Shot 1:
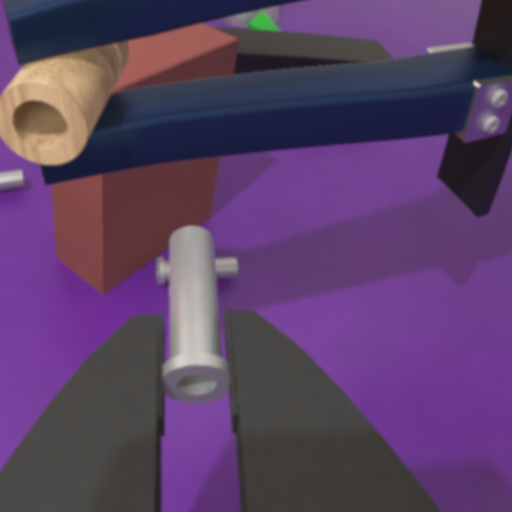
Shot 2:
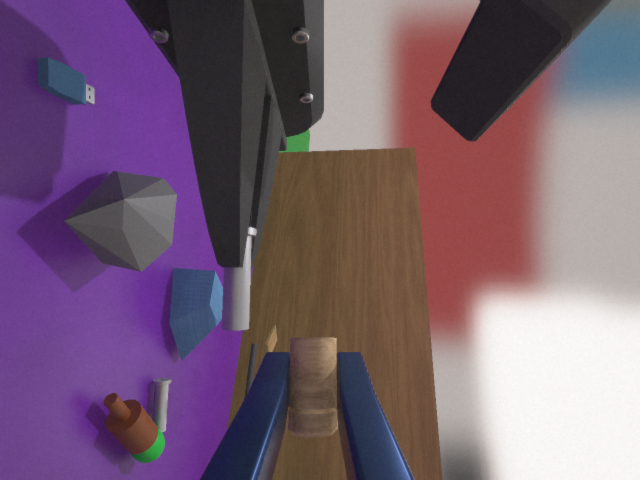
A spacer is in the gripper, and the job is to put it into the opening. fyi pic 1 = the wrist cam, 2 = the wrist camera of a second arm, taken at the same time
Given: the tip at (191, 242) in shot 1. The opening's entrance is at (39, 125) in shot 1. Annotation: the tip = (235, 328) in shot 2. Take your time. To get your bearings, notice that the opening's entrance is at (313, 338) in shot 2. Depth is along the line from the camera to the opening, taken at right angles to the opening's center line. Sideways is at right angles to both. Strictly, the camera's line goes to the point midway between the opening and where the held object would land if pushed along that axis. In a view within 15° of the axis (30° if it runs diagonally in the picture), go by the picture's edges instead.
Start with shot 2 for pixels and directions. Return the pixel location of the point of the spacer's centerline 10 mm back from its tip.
(236, 293)
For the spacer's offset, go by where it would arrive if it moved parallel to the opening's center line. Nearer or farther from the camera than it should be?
nearer
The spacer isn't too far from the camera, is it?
No, it isn't.
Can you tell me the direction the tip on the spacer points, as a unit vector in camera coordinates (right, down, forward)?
[0.00, 0.99, -0.12]
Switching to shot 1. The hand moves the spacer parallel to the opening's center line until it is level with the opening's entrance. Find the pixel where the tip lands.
(192, 235)
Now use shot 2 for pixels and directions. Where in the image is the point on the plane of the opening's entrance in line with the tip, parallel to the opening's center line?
(234, 334)
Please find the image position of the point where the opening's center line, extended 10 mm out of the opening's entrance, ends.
(313, 309)
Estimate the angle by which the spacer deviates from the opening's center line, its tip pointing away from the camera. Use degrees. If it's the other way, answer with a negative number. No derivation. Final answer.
10
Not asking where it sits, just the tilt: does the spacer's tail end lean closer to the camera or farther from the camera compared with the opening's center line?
closer
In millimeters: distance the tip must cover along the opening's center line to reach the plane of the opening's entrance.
1.7 mm
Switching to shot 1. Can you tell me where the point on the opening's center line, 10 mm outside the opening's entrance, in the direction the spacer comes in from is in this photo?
(17, 162)
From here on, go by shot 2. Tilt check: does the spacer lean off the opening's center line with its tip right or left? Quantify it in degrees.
1° right
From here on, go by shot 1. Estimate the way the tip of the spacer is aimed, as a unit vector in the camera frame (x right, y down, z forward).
[-0.02, -0.71, 0.70]
